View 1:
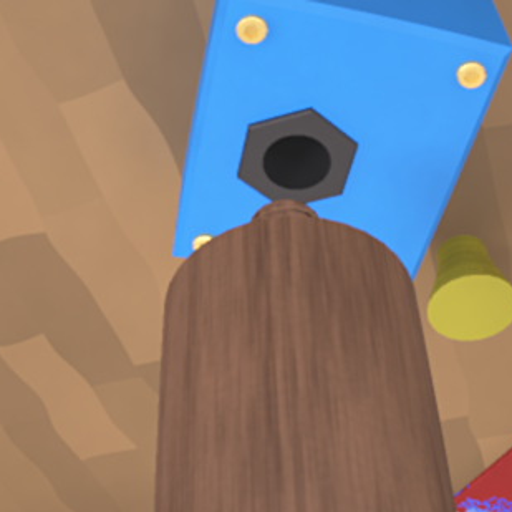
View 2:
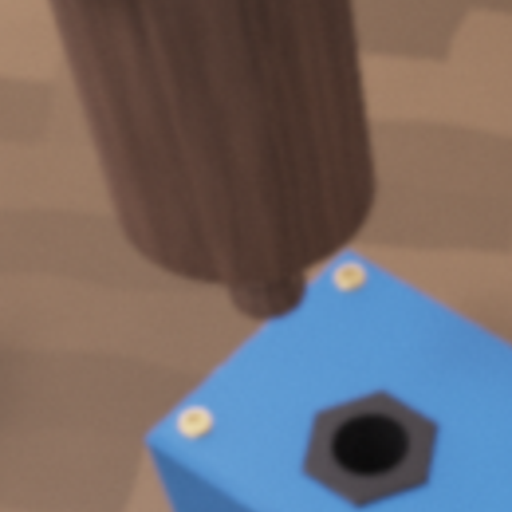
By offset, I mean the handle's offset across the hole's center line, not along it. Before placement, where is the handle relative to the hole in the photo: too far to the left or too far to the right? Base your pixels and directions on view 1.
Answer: It's too far to the left.

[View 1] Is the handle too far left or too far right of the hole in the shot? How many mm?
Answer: Left, 2.0 mm

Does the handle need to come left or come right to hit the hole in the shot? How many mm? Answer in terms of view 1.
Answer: Right, 2.0 mm

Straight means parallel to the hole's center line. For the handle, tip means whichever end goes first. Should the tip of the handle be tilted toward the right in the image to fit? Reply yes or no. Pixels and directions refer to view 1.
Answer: yes

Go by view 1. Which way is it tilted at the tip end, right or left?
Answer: left

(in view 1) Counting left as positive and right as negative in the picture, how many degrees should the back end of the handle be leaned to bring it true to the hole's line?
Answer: 2°

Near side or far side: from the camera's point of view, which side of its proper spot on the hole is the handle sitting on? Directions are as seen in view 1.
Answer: Near side

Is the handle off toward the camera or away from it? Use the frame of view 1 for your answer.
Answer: toward

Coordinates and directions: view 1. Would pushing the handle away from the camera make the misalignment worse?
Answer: No
